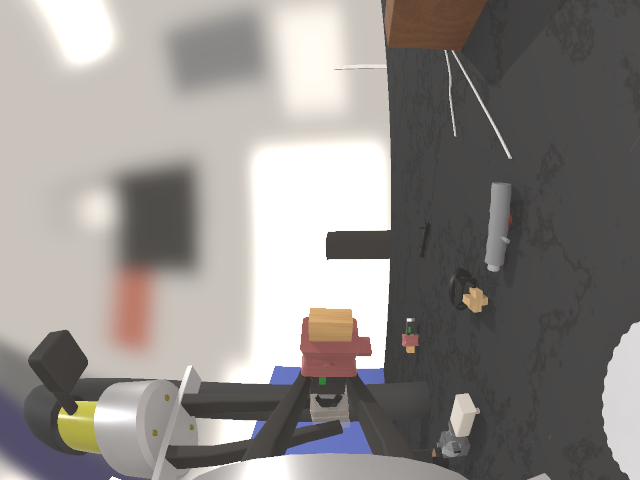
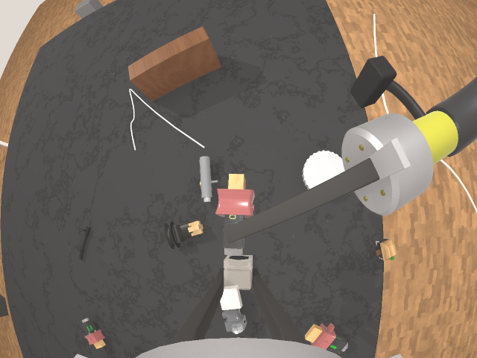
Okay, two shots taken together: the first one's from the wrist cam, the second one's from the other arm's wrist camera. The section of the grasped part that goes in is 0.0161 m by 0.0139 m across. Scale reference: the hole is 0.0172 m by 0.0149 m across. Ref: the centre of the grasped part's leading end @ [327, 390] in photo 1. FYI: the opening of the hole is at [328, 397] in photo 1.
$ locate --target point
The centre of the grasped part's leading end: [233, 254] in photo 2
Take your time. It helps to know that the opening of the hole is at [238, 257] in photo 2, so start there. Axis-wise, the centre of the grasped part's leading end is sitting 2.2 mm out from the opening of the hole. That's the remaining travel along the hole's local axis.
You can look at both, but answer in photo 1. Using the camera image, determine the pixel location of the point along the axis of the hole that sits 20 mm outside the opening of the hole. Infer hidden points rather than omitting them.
[326, 377]

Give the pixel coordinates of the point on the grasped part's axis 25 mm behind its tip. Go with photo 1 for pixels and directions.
[328, 365]

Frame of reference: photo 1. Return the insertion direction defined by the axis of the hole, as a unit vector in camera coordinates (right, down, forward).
[0.10, 0.92, 0.39]

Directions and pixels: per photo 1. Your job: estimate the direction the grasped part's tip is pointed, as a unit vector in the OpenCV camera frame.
[-0.01, 0.91, 0.42]

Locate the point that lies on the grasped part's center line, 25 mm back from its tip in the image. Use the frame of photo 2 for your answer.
[235, 223]

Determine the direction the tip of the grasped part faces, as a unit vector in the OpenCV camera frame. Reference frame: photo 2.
[-0.05, 0.97, -0.24]

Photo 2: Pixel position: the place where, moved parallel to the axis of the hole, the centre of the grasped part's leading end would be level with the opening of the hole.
[233, 257]

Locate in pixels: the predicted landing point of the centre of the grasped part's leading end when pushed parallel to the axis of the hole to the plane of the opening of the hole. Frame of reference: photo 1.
[327, 392]

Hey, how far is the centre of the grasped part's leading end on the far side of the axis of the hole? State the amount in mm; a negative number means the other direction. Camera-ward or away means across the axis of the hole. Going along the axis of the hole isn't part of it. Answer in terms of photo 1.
4.3

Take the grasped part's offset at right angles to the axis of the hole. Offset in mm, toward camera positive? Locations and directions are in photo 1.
-4.3 mm

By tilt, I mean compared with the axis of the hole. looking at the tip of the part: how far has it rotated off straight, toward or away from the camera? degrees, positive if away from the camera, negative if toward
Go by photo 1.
+2.4°

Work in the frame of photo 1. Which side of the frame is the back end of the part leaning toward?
Right
